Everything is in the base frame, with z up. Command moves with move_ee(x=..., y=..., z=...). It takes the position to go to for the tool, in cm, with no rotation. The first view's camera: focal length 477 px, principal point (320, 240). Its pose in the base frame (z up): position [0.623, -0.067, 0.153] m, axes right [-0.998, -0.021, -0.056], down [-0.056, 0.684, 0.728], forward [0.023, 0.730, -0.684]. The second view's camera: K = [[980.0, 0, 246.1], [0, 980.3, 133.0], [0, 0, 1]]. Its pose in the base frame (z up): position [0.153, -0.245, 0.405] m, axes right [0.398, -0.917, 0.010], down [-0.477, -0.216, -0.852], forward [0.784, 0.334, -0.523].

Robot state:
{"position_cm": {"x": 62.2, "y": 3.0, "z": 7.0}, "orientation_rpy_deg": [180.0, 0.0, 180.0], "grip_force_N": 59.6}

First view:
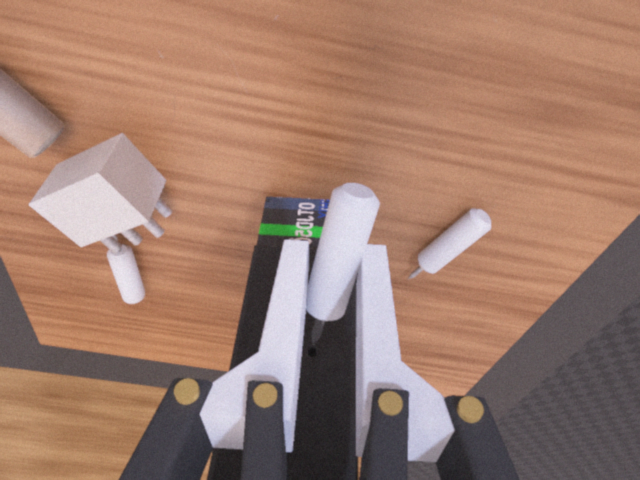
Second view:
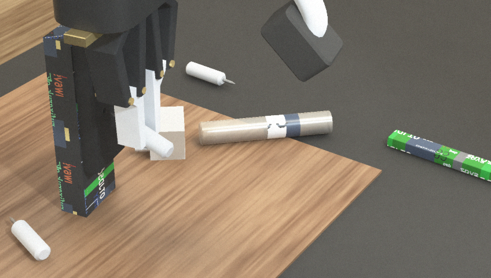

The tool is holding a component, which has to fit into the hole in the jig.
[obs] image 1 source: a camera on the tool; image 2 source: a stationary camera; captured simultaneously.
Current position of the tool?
{"x": 62.2, "y": 3.0, "z": 7.0}

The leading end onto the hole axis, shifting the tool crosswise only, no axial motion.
move_ee(x=62.2, y=3.0, z=7.0)
